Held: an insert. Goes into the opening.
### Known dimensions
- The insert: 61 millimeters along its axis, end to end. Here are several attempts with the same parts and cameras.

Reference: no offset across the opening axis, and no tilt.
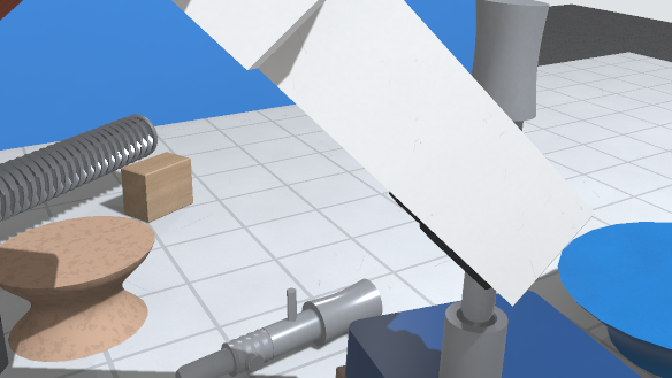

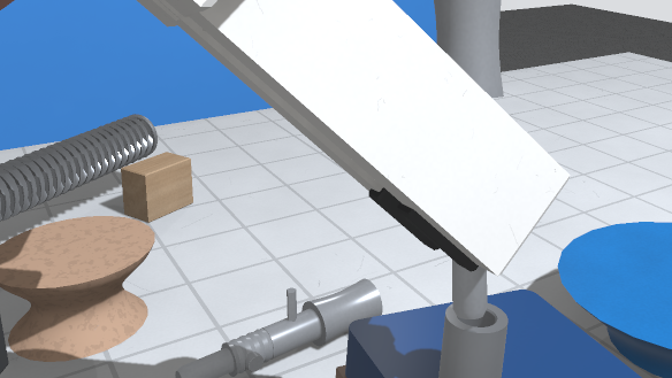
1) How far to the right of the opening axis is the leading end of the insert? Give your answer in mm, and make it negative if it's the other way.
-1.3
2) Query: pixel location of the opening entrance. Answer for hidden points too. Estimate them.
(476, 316)

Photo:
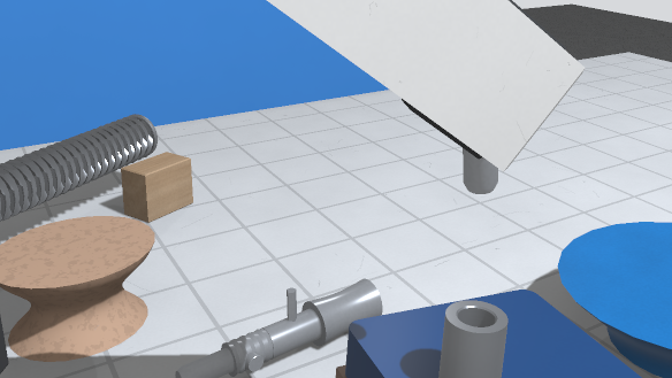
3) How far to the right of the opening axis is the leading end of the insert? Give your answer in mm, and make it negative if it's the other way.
-2.0
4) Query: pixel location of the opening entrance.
(476, 316)

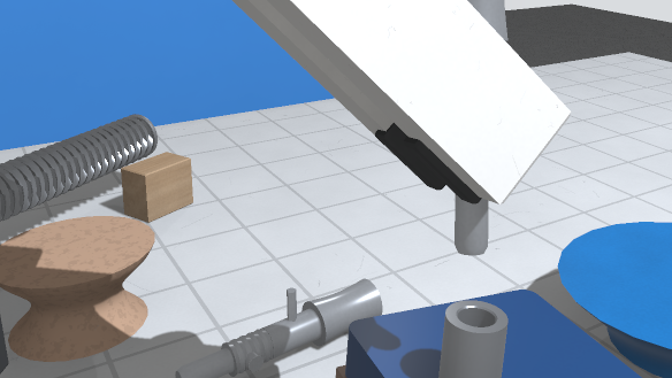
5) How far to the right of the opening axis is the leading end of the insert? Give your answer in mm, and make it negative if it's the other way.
-2.4
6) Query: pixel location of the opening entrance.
(476, 316)

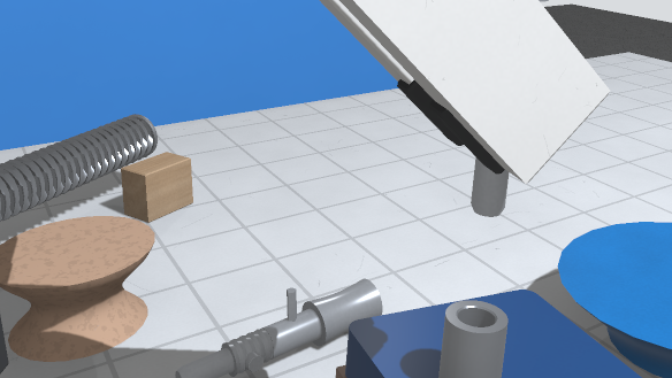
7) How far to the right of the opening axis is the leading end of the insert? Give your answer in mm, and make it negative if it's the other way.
-0.3
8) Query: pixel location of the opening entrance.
(476, 316)

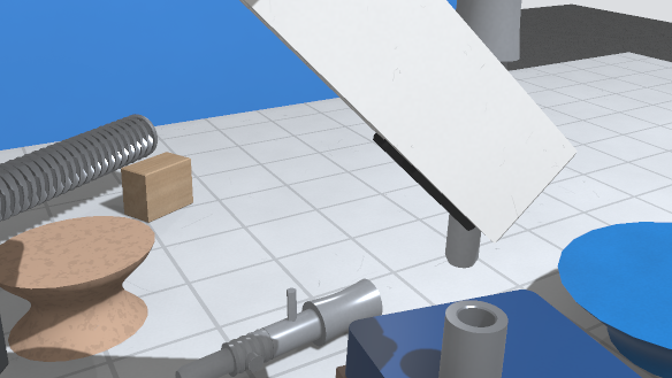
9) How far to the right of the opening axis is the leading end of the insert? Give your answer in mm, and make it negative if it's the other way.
-4.1
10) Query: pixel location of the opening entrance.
(476, 316)
